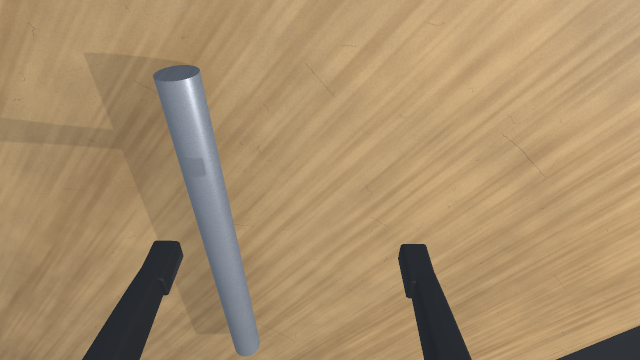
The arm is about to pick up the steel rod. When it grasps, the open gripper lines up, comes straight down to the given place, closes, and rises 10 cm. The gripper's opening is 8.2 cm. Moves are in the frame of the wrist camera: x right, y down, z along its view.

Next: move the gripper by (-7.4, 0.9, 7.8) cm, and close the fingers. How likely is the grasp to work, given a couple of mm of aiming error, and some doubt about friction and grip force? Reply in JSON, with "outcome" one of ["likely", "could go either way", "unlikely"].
{"outcome": "likely"}
